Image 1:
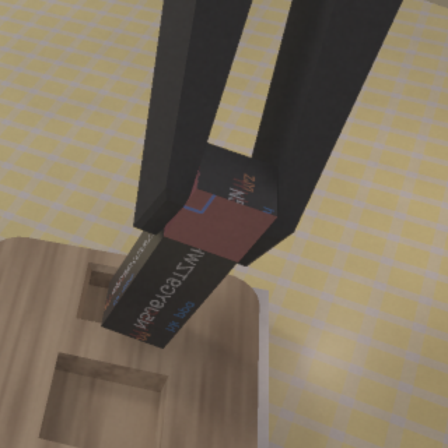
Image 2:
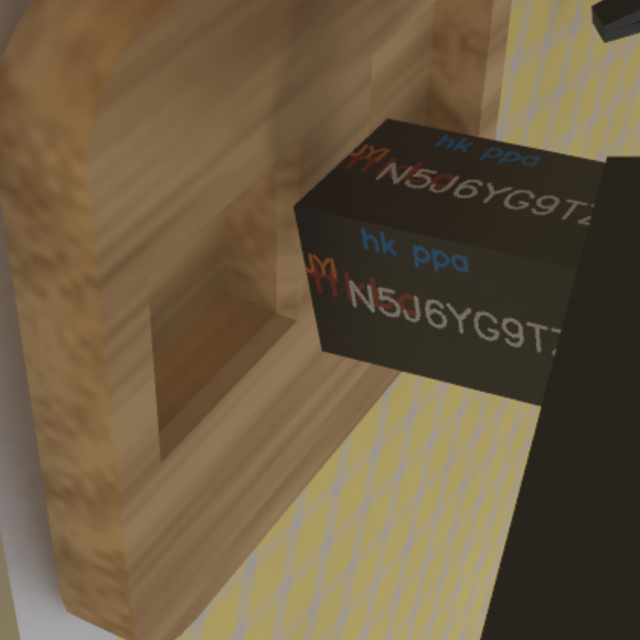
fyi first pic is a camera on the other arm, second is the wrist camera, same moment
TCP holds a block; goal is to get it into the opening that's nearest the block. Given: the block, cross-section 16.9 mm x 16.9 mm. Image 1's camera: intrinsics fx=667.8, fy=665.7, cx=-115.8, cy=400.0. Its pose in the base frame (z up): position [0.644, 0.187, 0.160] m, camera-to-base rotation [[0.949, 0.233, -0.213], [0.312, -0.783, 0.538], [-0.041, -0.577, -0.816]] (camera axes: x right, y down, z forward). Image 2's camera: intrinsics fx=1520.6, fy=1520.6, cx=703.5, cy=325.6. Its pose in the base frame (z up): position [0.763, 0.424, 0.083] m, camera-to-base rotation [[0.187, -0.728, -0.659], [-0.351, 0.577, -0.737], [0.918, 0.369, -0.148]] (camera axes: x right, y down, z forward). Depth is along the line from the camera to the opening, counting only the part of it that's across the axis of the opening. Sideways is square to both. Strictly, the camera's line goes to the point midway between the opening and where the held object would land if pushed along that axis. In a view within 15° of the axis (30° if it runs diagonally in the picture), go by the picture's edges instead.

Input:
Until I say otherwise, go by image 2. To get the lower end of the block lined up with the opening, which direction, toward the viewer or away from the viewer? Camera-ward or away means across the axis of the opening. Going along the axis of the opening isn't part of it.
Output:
Toward
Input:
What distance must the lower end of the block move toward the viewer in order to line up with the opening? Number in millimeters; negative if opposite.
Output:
6
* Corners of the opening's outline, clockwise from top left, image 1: (92, 266), (164, 279), (157, 330), (82, 315)
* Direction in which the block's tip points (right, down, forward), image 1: [-0.15, 0.52, 0.84]
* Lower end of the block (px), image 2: (353, 233)
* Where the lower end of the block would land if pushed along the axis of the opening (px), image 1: (129, 329)
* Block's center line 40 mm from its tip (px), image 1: (222, 198)
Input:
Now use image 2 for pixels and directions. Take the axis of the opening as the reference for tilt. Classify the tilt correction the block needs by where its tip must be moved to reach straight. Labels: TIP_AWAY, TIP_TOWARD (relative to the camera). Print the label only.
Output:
TIP_TOWARD
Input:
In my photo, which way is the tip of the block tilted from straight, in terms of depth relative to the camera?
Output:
Away from the camera
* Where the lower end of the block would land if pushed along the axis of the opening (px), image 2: (300, 211)
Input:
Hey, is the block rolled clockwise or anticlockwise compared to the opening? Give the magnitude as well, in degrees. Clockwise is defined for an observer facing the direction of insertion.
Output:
0°
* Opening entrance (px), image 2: (230, 301)
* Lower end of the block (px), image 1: (135, 315)
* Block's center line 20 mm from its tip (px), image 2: (537, 275)
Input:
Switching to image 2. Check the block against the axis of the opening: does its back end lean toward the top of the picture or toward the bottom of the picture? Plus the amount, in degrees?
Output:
Up, 8°
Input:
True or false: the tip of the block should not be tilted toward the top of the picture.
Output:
False
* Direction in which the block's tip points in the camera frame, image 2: [-0.94, -0.21, 0.28]
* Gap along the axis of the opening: 6 mm
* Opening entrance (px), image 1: (124, 297)
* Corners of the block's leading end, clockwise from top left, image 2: (291, 205), (385, 118), (406, 257), (320, 350)
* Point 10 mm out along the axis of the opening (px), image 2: (323, 340)
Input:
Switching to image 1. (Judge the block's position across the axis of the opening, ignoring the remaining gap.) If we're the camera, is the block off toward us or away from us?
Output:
toward us
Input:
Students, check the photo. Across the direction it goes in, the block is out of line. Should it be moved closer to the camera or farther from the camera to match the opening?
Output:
Farther
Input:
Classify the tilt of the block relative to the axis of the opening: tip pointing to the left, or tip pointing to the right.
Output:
Left
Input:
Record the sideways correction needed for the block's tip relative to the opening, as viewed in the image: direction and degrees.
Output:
Right, 12°
